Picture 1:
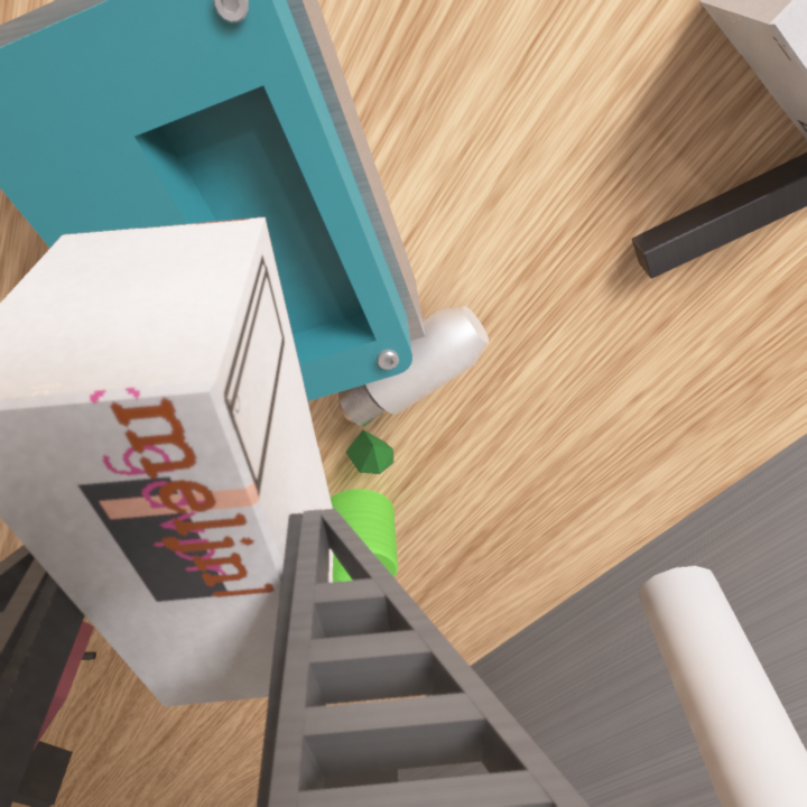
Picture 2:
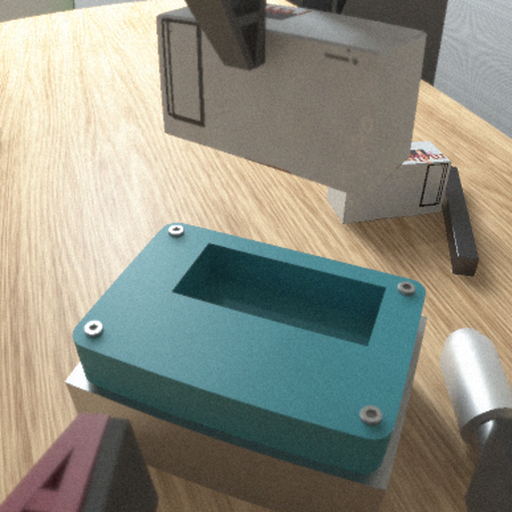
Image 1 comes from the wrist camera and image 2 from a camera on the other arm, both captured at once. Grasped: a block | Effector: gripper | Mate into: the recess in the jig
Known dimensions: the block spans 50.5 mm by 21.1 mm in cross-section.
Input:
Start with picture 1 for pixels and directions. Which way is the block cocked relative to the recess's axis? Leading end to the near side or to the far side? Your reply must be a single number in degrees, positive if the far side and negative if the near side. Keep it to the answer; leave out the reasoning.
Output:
1
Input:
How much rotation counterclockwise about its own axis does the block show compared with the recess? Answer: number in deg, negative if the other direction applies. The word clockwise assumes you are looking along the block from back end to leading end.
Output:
-14
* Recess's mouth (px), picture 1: (273, 253)
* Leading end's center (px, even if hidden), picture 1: (229, 404)
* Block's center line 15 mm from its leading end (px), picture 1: (207, 490)
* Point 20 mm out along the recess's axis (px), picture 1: (261, 311)
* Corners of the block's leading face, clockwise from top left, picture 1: (72, 237), (261, 220), (330, 512), (208, 523)
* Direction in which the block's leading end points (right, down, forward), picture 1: [-0.06, -0.66, 0.75]
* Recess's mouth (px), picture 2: (280, 290)
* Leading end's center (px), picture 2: (282, 144)
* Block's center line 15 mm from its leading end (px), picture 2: (284, 79)
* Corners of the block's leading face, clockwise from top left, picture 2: (168, 134), (223, 106), (405, 159), (363, 199)
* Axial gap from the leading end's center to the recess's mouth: 42.7 mm
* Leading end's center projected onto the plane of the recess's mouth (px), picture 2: (275, 292)
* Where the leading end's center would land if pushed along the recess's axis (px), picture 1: (264, 252)
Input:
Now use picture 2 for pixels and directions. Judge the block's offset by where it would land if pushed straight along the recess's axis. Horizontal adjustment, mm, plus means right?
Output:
1.2 mm
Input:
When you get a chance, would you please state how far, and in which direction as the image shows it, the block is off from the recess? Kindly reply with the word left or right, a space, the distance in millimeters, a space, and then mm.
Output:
left 1.2 mm
